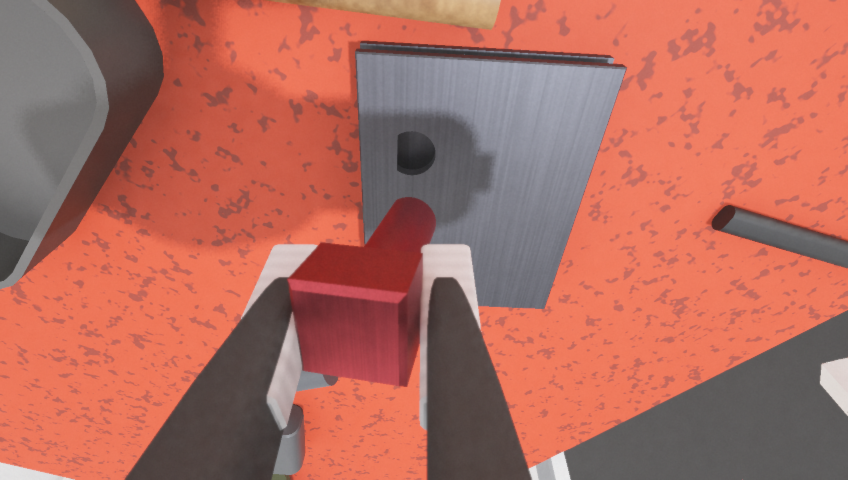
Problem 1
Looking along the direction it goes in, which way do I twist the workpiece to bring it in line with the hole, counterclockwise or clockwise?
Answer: Twist it 3° clockwise.
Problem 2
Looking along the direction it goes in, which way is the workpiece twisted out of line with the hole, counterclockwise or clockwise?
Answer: It's twisted 3° counterclockwise out of line.
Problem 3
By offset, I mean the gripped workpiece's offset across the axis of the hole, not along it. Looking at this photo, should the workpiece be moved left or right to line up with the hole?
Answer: It should be moved left.
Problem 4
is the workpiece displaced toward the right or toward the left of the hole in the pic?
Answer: toward the right
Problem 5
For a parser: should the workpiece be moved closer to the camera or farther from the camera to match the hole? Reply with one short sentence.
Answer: It should be moved closer to the camera.
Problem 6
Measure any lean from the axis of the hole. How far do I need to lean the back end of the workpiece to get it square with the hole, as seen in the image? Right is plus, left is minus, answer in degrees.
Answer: 11°
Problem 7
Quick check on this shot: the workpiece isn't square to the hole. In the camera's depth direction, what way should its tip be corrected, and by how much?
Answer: Toward the camera, 10°
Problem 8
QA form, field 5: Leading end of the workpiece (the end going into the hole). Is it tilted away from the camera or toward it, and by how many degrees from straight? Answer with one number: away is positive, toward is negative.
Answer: 10°
